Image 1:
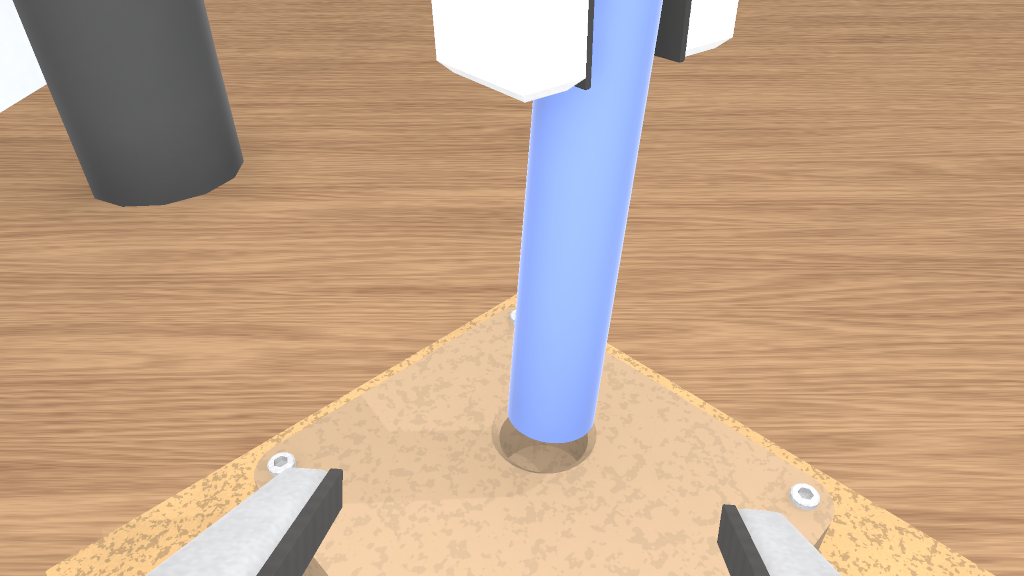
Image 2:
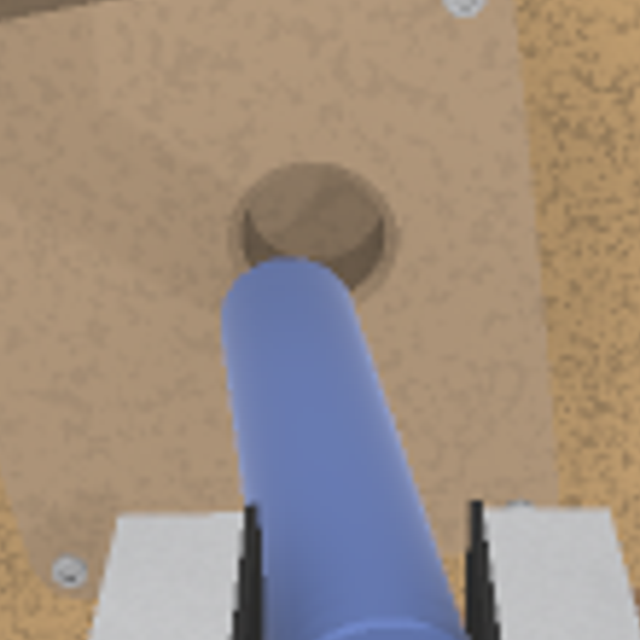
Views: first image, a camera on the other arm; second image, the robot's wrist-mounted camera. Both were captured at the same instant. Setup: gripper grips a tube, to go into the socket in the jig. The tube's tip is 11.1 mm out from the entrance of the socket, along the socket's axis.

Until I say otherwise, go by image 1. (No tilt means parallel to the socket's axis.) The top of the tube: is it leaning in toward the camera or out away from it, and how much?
Out away from the camera, 7 degrees
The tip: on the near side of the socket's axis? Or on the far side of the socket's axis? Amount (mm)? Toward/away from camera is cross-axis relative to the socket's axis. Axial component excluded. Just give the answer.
5.7 mm to the near side
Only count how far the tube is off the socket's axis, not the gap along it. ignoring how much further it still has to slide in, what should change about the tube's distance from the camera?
make it farther
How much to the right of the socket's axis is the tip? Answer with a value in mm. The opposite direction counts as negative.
1.2
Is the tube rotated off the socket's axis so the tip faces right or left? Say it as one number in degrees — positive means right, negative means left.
-4
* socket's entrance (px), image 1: (543, 431)
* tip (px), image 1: (550, 413)
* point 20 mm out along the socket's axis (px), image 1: (546, 354)
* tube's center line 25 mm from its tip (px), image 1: (565, 291)
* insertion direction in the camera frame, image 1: [0.01, 0.81, 0.59]
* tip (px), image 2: (287, 320)
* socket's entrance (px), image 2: (312, 241)
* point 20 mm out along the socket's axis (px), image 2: (308, 313)
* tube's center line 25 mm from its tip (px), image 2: (310, 417)
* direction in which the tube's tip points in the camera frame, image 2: [-0.13, -0.57, 0.81]
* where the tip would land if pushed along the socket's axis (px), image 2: (290, 280)
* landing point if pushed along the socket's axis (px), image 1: (549, 454)
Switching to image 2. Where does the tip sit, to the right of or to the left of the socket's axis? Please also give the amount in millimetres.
2.3 mm left
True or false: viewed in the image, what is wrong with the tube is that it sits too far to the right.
False
